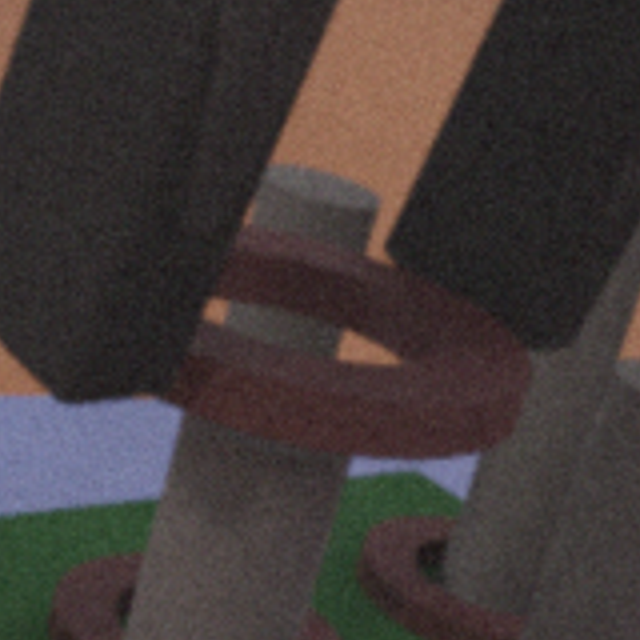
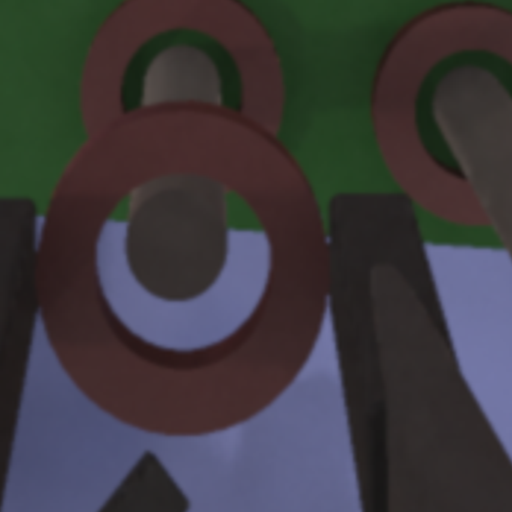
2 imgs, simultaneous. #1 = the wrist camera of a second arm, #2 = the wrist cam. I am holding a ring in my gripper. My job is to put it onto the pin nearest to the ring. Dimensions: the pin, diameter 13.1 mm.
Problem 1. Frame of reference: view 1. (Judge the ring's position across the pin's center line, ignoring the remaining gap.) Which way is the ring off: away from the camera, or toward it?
away
